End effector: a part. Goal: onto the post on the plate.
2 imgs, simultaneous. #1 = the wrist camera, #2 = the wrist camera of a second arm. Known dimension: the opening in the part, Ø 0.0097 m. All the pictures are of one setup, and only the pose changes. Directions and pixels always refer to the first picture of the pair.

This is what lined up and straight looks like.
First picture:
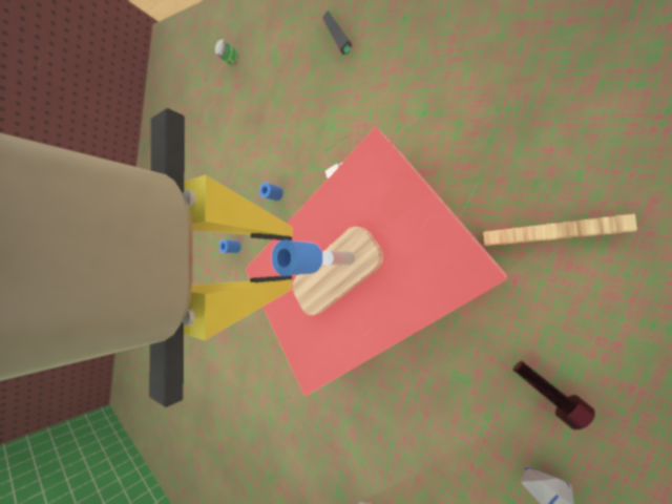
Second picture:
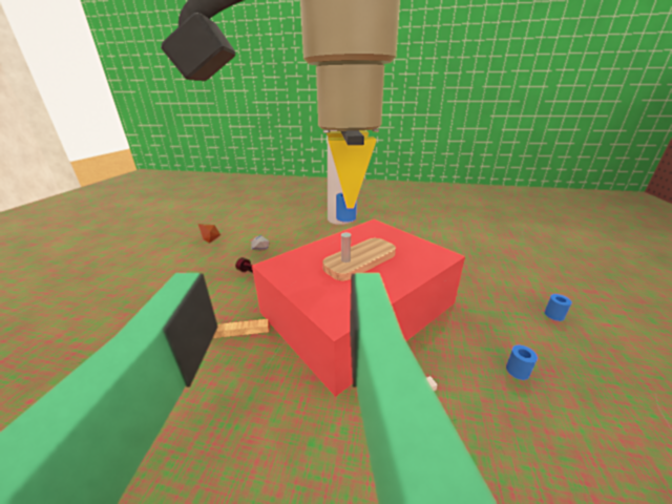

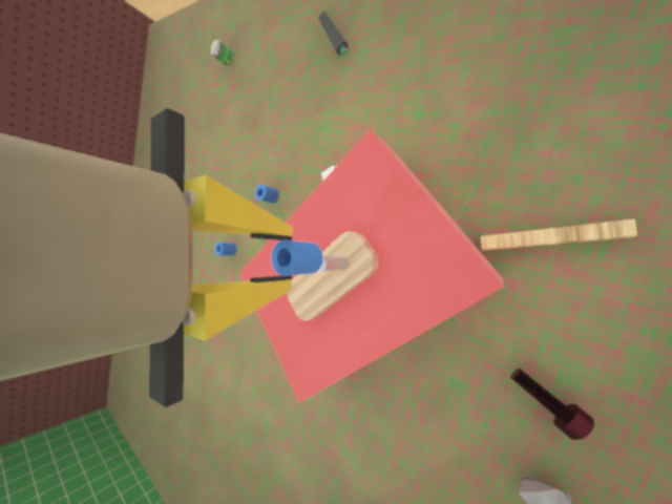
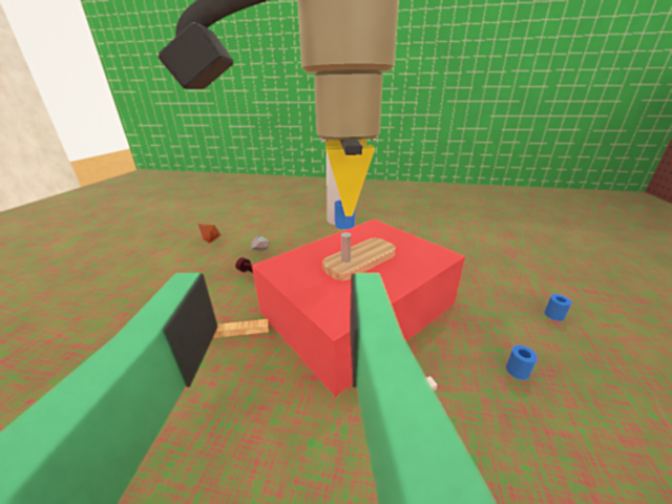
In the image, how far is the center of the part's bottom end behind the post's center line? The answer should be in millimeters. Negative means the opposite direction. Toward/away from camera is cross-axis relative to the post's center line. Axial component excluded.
-1.6

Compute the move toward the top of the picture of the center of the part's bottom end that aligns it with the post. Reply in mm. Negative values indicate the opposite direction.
-3.6

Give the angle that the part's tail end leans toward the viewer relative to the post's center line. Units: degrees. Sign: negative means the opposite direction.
0

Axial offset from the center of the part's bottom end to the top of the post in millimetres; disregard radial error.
11.3 mm

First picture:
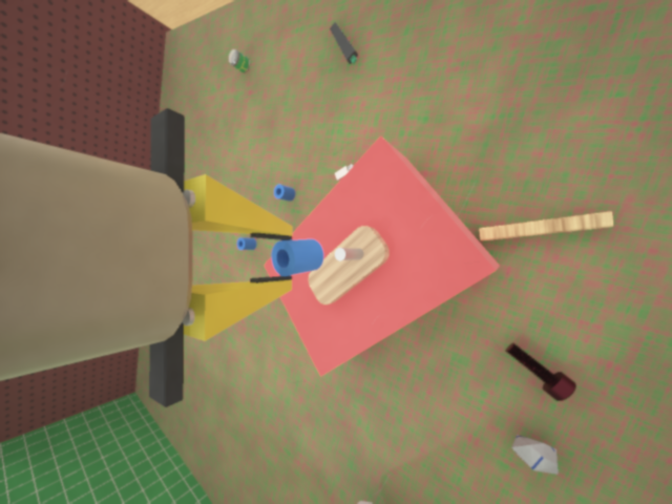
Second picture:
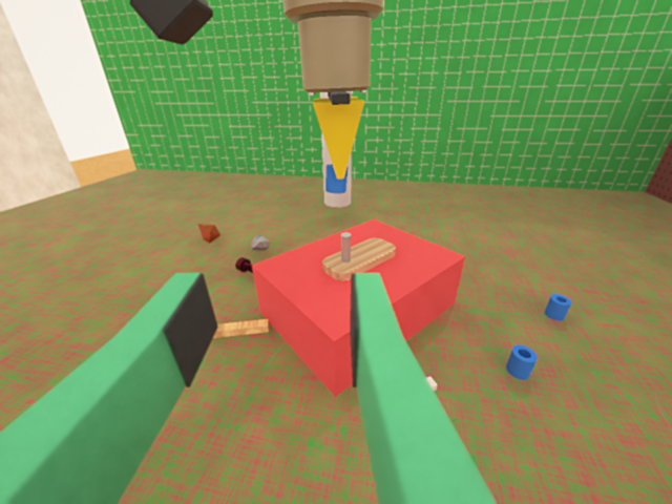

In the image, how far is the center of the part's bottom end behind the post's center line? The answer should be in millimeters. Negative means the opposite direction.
-9.1

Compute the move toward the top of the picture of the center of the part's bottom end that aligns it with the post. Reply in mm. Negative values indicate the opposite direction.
-0.2

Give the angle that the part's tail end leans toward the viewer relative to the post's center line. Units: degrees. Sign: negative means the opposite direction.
-4

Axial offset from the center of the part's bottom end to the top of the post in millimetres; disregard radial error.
42.5 mm
